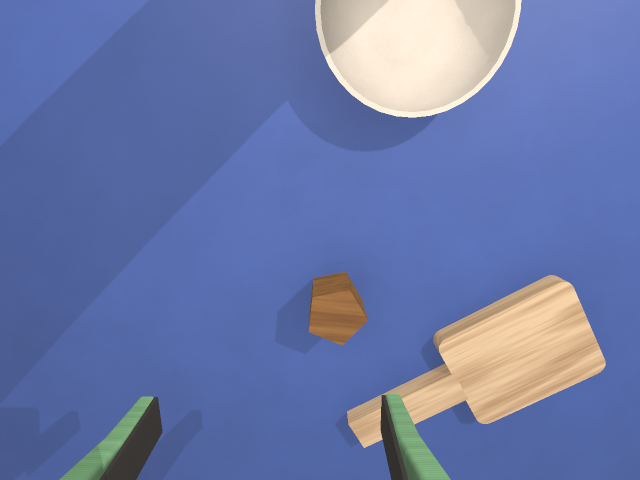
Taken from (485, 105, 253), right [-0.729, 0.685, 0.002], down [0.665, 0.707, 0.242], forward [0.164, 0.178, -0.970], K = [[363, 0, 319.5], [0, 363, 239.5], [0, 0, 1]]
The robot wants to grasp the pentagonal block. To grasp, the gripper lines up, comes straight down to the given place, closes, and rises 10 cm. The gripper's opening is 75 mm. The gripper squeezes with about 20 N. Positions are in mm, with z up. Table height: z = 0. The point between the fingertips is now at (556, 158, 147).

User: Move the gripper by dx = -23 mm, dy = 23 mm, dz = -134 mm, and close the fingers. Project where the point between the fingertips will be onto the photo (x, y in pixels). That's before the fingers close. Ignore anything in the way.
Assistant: (342, 279)

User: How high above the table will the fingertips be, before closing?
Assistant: 13 mm

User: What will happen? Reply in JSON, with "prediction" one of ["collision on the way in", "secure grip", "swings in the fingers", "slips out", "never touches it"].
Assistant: {"prediction": "secure grip"}

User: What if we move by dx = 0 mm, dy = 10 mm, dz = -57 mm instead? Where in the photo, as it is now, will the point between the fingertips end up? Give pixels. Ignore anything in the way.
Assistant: (299, 343)

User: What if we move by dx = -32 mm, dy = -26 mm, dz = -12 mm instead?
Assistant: (287, 289)

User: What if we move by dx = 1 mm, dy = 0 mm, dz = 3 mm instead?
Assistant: (268, 420)

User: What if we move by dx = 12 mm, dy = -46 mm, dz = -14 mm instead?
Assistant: (162, 324)

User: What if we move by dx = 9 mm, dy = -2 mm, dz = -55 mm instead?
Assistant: (269, 342)

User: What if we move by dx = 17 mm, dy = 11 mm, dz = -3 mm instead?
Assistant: (260, 454)

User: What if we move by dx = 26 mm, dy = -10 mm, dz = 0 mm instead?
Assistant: (198, 440)
